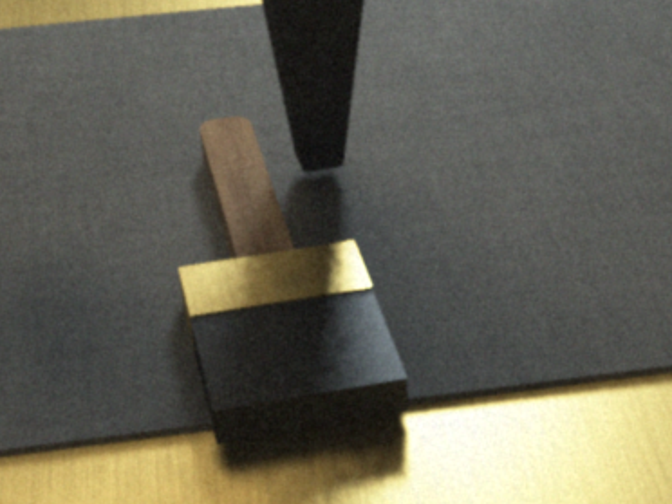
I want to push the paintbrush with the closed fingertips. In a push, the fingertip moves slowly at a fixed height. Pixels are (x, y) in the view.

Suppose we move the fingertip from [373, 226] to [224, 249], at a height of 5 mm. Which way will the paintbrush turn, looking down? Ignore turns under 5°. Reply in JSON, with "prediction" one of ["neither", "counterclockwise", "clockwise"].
{"prediction": "counterclockwise"}

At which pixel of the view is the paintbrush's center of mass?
[272, 285]

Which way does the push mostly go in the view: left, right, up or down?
left
